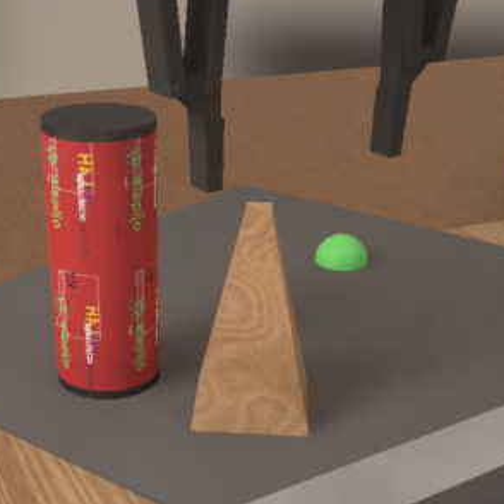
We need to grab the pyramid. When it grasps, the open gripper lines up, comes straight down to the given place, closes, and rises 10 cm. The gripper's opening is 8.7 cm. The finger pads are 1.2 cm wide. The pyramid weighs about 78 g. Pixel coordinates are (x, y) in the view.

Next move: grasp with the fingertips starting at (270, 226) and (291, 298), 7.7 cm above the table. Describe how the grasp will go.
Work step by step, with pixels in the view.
Way in: clear.
The fingers overlap it by 2.6 cm from their tips.
Width at the pads: 2.2 cm
Once gripped, the pads press on it about 15° from head-on.
Weight: about 78 g
Center of mass: (253, 348), 0.8 cm horizontally from the middle of where it's gripped
The pads can hold that.
Answer: It's held firmly, and lifts cleanly.
